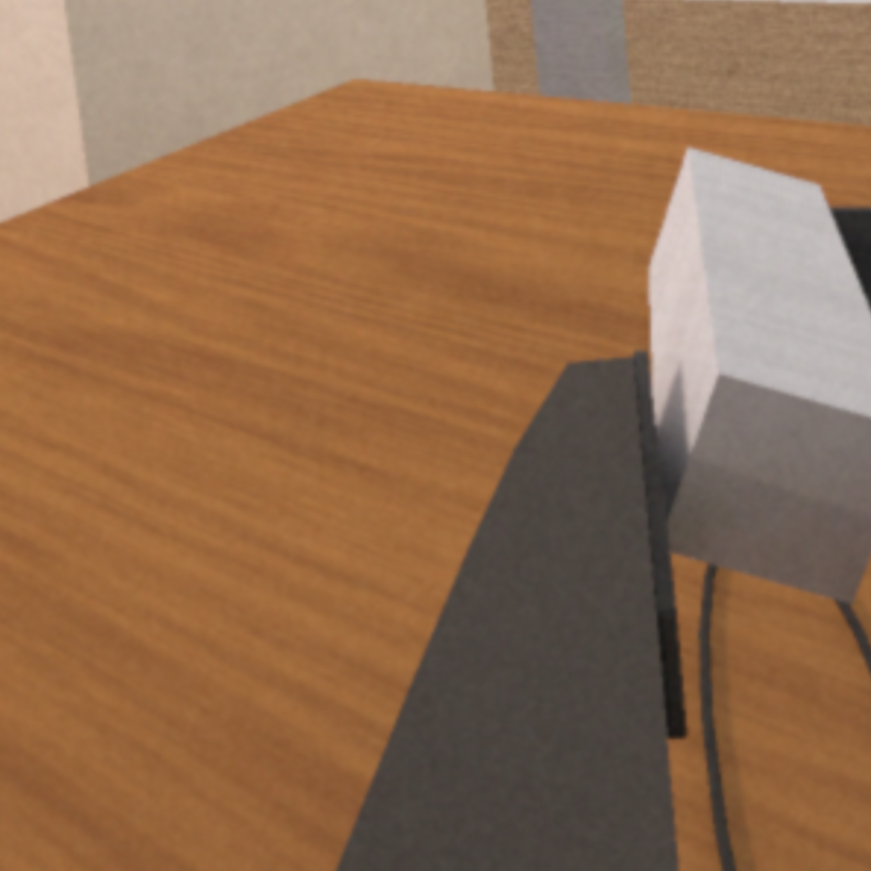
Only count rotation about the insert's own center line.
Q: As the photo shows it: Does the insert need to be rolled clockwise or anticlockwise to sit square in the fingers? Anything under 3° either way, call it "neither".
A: anticlockwise
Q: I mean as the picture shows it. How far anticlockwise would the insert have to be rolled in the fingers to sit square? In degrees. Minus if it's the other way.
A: 21
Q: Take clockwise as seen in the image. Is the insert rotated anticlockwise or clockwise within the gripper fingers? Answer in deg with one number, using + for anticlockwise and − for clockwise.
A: -21
